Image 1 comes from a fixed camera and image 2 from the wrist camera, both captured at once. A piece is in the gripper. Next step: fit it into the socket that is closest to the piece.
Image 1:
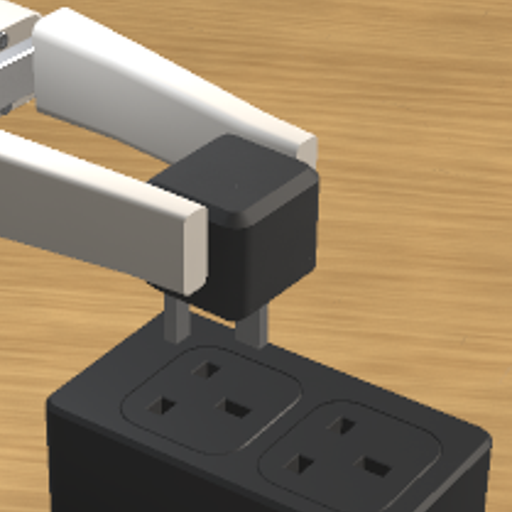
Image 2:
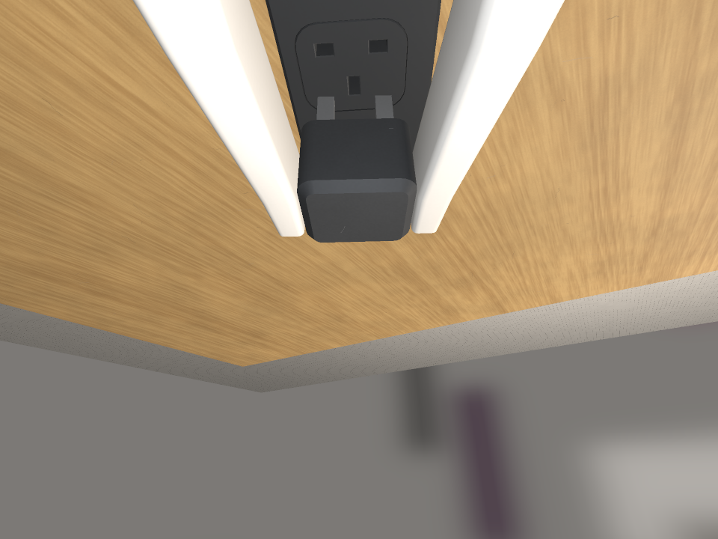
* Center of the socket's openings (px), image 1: (211, 398)
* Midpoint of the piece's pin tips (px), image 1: (229, 333)
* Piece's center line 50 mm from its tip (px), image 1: (232, 172)
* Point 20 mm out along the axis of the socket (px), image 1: (212, 339)
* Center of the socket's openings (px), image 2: (352, 70)
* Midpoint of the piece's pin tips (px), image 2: (355, 119)
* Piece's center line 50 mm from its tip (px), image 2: (357, 219)
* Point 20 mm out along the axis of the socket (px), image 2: (353, 101)
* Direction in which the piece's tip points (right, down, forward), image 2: [-0.03, -0.88, 0.48]
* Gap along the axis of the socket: 24.2 mm
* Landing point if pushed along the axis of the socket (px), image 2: (354, 82)
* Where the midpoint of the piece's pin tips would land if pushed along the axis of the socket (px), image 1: (228, 405)

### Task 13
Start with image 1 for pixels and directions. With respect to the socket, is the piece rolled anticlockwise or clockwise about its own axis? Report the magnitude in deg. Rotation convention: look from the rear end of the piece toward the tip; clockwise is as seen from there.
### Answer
Clockwise, 3°

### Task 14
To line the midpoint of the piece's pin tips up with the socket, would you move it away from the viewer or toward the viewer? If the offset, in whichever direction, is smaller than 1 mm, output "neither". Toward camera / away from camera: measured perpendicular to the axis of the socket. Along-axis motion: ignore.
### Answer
Away

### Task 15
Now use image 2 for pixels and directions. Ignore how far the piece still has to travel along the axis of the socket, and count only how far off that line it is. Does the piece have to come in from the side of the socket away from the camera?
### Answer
Yes

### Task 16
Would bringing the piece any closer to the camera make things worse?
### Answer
No
